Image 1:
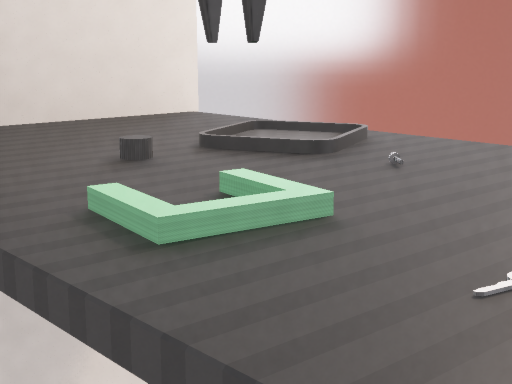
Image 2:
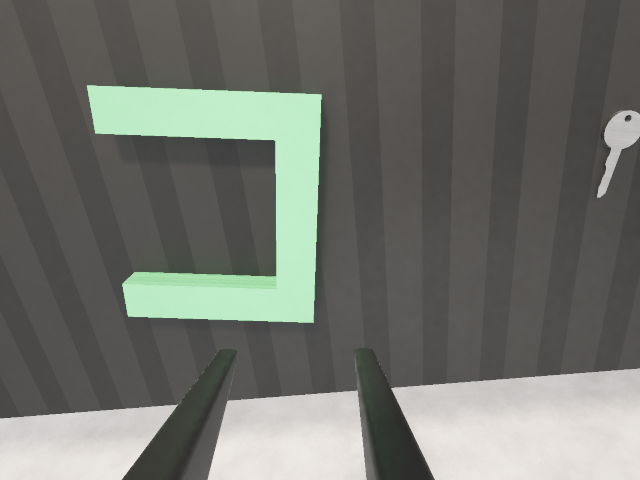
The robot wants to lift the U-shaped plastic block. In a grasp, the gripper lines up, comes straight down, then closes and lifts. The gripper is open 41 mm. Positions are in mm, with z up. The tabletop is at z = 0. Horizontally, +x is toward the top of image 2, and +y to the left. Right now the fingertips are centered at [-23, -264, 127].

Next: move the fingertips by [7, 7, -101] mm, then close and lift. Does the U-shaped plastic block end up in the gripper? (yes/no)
no

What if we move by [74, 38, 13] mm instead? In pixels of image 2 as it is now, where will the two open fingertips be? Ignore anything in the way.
[49, 142] and [214, 140]

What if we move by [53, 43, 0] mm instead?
[81, 209] and [217, 208]

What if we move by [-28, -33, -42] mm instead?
[328, 344] and [413, 343]

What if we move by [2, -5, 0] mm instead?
[251, 349] and [368, 349]

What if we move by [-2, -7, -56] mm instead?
[276, 283] and [359, 282]

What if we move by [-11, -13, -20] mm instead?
[281, 345] and [380, 344]

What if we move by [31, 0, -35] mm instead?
[249, 237] and [350, 236]

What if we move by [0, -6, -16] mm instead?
[262, 327] and [366, 326]
